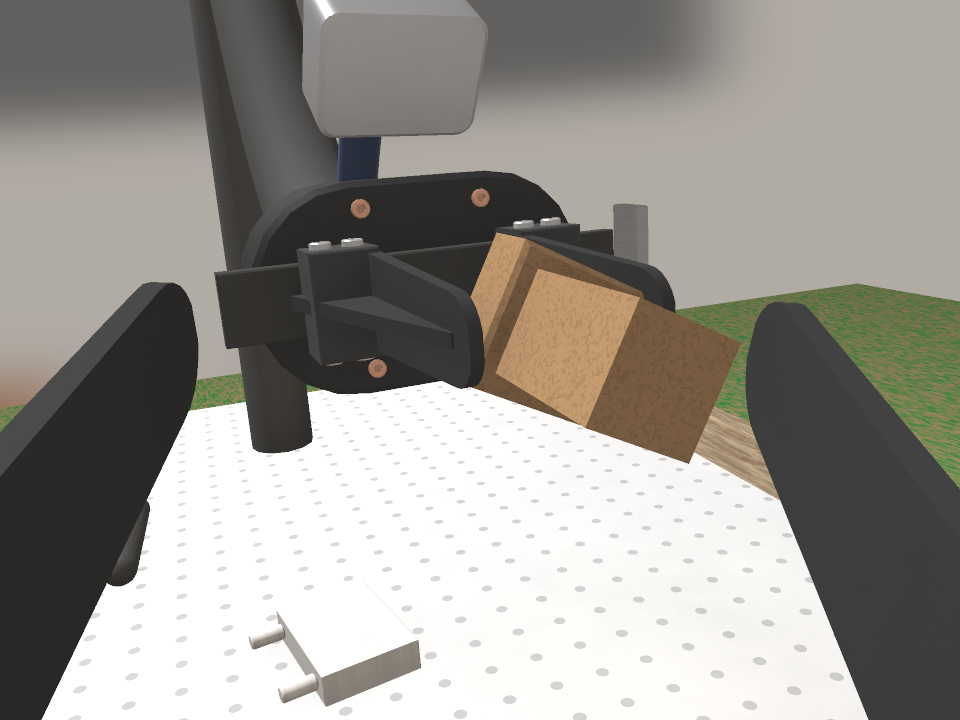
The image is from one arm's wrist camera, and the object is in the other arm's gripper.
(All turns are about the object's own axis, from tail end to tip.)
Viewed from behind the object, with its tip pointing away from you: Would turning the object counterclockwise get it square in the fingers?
no
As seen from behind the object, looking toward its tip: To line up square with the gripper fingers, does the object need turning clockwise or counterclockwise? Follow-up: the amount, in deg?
27.7° clockwise
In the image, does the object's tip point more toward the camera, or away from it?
toward
